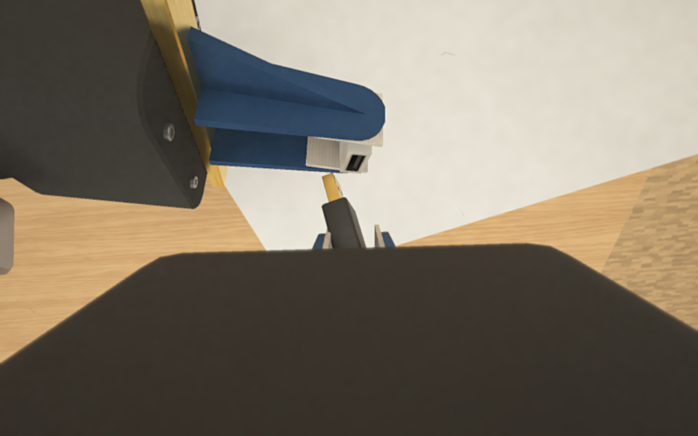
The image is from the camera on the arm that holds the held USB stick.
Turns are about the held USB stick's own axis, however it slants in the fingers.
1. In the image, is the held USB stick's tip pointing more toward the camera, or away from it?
Away

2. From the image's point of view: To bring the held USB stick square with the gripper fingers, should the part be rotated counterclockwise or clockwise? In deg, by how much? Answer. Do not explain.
11° clockwise
